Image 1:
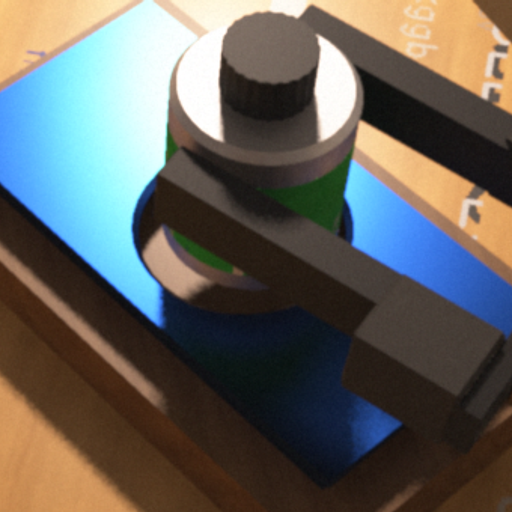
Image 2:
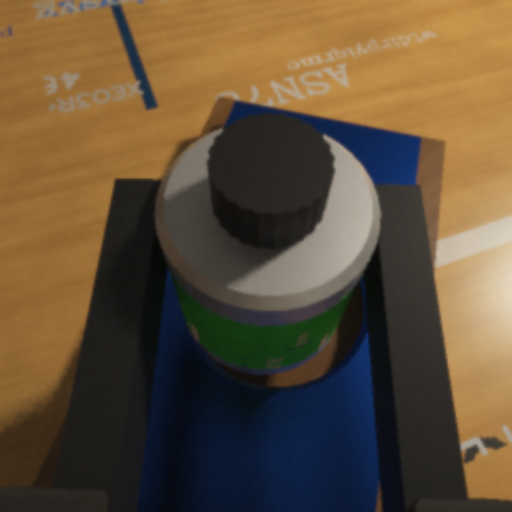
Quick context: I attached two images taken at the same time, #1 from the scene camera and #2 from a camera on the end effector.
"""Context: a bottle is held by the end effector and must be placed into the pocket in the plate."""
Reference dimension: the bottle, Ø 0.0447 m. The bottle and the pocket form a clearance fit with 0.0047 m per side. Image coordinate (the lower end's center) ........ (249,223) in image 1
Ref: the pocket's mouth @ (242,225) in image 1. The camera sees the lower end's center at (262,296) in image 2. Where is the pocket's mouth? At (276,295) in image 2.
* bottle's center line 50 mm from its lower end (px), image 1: (266,83)
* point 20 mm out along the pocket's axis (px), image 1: (244,173)
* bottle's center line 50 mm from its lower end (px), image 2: (268,197)
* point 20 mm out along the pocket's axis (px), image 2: (279,262)
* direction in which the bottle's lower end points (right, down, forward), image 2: [-0.03, 0.51, 0.86]
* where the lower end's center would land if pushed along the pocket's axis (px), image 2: (261,308)
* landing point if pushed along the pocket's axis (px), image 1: (248,244)
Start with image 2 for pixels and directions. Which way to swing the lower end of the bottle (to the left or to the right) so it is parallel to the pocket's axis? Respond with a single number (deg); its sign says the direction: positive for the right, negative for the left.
1
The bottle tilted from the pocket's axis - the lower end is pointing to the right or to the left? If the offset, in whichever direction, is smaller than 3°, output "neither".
neither
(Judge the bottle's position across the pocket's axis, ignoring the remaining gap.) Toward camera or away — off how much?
4.7 mm toward the camera.
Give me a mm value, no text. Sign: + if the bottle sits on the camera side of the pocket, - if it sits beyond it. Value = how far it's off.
4.7
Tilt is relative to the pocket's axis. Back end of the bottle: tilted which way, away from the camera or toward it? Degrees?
Toward the camera, 3°
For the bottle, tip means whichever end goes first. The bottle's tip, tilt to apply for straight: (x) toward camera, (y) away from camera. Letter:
x
